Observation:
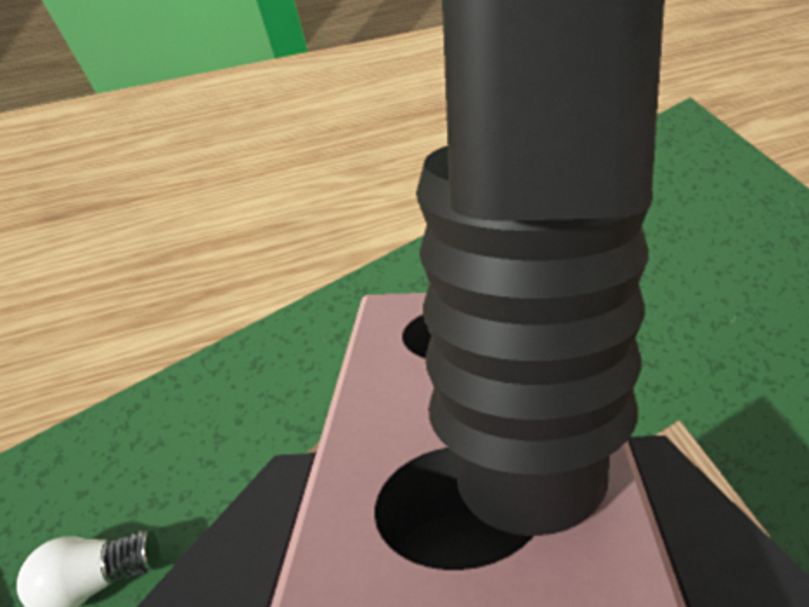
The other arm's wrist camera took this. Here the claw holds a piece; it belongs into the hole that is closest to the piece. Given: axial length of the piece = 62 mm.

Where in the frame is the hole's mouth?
(461, 500)
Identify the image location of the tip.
(532, 481)
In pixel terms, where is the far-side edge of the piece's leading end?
(529, 436)
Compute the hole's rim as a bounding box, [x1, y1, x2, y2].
[374, 445, 546, 570]
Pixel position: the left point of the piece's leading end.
(461, 483)
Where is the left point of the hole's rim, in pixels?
(375, 503)
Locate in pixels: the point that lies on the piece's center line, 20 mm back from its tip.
(533, 273)
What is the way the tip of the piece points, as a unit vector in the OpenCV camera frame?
[0.00, 0.94, 0.35]
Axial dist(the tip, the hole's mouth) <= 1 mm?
yes
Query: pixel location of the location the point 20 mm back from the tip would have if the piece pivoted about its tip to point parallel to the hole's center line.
(534, 273)
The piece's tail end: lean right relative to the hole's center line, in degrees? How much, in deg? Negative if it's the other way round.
0
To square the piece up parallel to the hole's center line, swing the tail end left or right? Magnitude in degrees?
0°
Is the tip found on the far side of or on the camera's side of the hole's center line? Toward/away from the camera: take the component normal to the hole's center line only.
far side
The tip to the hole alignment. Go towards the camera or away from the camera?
towards
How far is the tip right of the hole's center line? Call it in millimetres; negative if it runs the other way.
6.2
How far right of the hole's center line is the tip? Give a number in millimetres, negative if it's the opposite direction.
6.2
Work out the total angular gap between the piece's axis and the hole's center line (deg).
0
